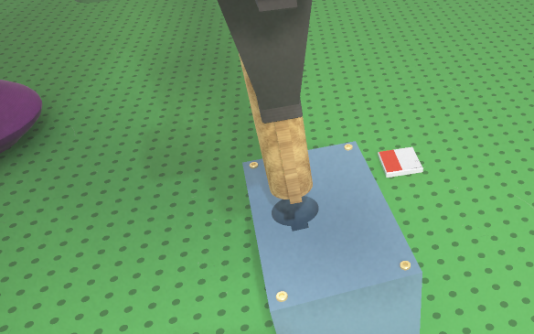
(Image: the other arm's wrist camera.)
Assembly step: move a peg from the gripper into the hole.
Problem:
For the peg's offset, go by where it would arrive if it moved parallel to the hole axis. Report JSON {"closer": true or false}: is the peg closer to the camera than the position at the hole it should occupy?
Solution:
{"closer": false}

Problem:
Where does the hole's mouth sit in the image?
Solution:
(295, 210)

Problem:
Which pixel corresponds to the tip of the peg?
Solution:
(291, 186)

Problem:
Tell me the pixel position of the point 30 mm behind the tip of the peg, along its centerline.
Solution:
(280, 128)

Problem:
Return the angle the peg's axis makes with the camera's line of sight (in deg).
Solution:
53 deg

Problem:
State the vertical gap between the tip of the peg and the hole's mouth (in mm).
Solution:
12.9 mm

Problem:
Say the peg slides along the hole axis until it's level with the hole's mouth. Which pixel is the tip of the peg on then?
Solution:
(295, 208)

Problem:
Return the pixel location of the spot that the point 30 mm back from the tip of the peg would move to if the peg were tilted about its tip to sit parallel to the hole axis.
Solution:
(280, 128)
